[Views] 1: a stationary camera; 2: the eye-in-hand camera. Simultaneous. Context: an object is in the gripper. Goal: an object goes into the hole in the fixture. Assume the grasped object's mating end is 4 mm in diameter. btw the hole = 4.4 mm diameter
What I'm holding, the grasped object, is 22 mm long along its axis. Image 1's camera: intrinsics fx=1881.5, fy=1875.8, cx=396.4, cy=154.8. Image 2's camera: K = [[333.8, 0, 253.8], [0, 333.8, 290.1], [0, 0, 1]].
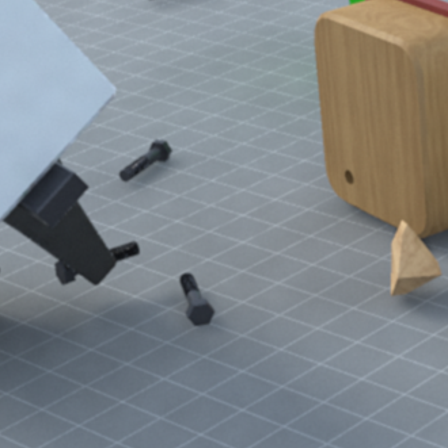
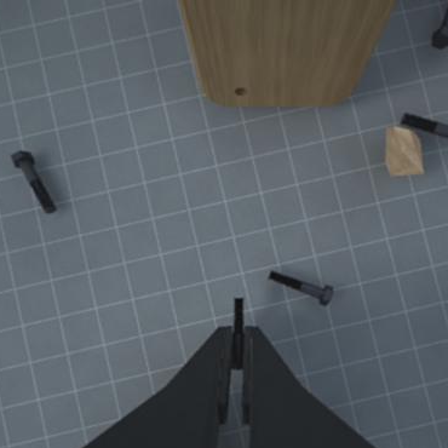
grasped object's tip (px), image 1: x=136, y=247
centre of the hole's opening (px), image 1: x=349, y=177
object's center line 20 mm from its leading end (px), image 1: x=67, y=270
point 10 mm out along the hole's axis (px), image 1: x=319, y=187
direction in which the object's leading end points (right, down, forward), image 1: [0.81, -0.27, 0.52]
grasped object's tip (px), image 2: x=238, y=297
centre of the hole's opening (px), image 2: x=241, y=91
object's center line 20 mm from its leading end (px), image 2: x=238, y=361
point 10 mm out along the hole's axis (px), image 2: x=241, y=121
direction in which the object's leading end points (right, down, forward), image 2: [0.00, -1.00, 0.04]
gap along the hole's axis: 67 mm
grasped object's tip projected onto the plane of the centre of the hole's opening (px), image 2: x=239, y=92
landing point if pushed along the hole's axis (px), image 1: x=347, y=176

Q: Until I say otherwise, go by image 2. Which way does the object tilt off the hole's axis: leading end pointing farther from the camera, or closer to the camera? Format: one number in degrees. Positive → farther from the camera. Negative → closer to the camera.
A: 0
